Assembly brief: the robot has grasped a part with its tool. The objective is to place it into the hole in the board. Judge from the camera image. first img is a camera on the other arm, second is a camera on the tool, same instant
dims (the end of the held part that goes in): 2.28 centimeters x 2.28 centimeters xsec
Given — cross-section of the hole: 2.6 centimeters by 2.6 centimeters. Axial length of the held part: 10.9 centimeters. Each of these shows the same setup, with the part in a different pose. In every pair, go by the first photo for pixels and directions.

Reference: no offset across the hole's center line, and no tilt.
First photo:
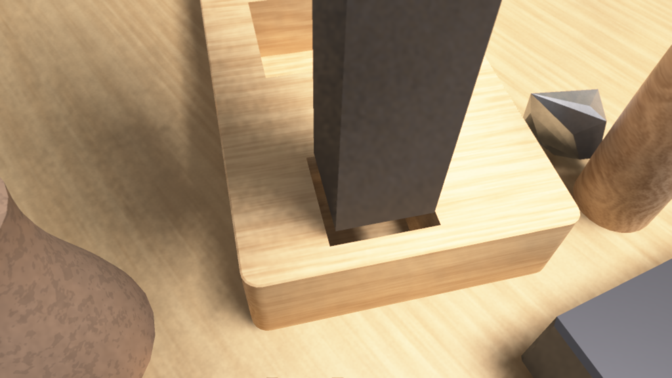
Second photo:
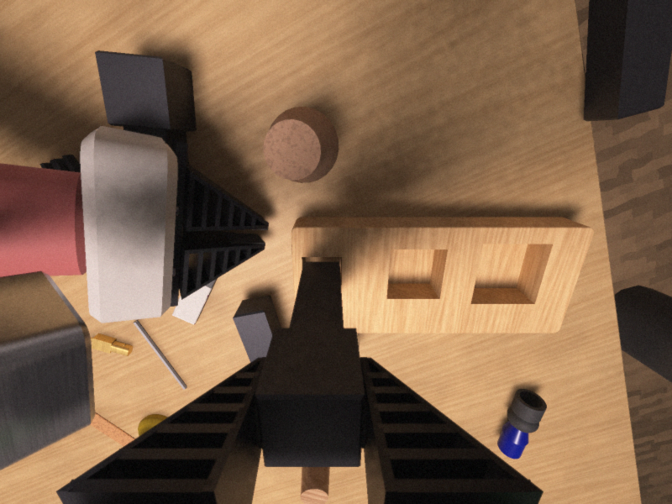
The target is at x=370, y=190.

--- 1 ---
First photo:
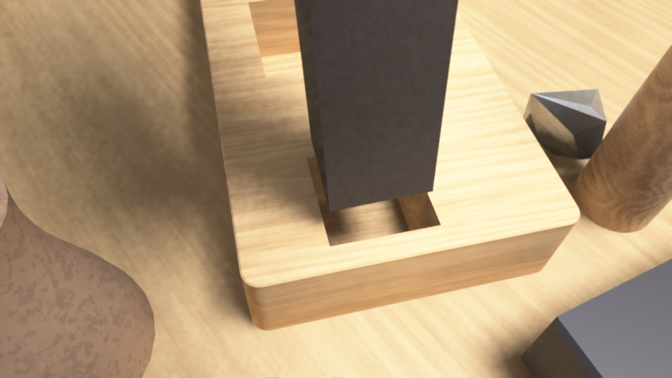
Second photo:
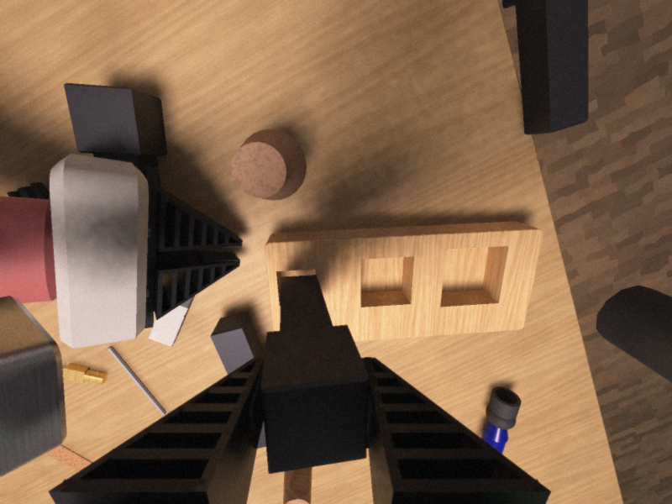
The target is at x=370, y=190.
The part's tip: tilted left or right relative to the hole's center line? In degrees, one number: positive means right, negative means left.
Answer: 5
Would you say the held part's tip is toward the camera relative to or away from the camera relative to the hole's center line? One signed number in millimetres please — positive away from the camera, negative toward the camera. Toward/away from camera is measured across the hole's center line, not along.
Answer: 1.6
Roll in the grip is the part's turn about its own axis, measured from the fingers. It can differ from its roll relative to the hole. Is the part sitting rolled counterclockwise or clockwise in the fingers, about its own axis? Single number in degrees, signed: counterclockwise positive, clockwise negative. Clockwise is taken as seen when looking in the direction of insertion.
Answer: 1
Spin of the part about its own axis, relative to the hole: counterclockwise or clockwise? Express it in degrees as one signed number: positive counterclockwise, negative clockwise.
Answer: -2
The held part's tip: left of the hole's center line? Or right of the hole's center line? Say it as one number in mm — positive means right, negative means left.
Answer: -1.1
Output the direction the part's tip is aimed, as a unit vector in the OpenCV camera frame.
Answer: [0.05, 0.65, 0.76]

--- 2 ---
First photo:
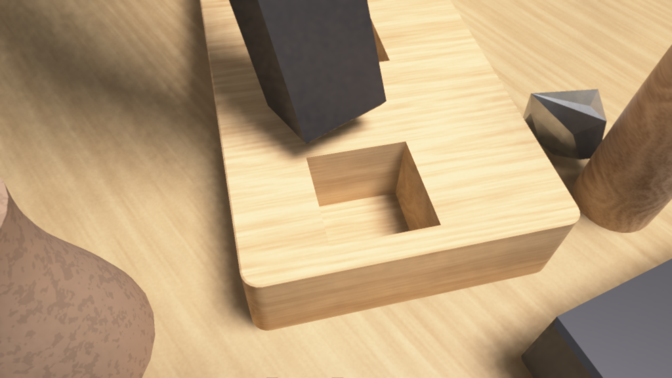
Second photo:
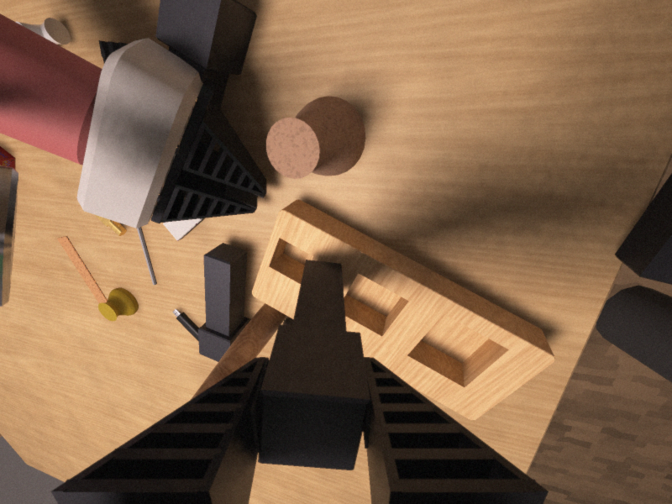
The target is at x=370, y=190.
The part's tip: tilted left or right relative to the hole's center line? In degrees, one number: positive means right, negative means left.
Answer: 15
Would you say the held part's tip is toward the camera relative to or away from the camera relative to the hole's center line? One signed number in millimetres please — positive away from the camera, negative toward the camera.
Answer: 21.6
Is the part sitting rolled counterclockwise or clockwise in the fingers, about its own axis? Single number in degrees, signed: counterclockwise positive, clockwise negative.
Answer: -7
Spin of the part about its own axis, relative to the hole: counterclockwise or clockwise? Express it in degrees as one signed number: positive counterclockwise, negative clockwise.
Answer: 17
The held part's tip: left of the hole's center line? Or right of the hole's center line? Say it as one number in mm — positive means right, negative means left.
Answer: -12.4
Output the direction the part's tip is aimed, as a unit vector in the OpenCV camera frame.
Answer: [0.22, 0.72, 0.66]
